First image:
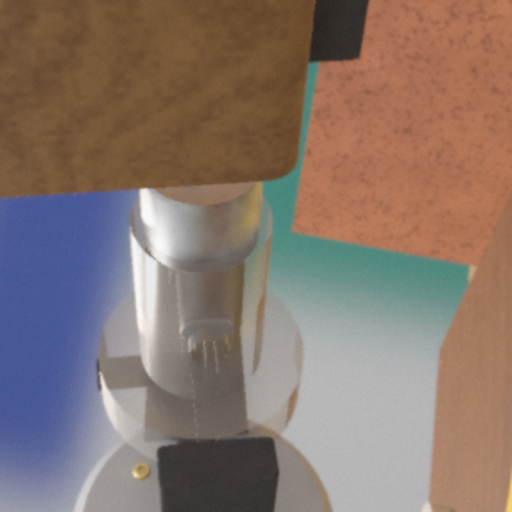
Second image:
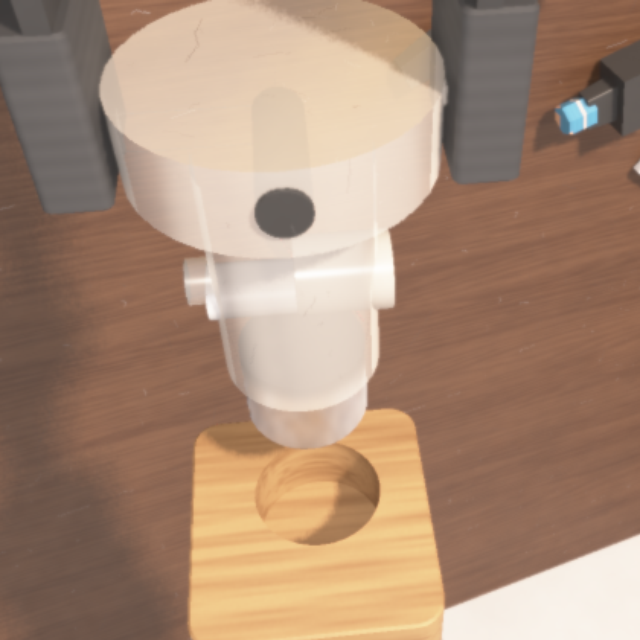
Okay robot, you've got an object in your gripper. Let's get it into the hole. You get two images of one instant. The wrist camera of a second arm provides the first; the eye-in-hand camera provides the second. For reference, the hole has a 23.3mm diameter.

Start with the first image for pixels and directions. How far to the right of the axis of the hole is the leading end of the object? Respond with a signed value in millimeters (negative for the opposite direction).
+7

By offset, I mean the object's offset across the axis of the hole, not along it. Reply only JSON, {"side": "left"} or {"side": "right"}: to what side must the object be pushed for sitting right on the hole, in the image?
{"side": "left"}

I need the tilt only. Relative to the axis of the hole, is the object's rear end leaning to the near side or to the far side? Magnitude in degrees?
0°

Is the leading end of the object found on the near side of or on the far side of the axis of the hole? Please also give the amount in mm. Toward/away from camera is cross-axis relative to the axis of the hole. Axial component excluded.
0 mm
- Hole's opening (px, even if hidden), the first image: [157, 83]
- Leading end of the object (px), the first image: [201, 163]
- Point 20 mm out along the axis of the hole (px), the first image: [161, 177]
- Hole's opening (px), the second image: [317, 490]
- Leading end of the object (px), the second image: [308, 404]
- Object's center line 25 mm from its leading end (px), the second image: [297, 302]
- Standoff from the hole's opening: 17 mm
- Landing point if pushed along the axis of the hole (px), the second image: [314, 461]
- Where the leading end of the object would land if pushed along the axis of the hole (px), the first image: [201, 81]
